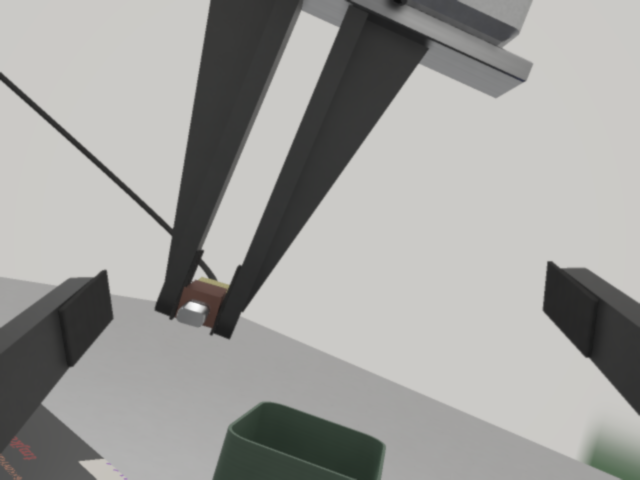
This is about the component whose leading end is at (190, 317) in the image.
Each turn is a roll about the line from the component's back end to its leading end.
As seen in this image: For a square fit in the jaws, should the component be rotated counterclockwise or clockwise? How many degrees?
Clockwise, 5°
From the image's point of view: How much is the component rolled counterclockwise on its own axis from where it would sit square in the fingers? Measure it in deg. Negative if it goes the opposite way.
+5
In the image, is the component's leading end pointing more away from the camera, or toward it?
Toward
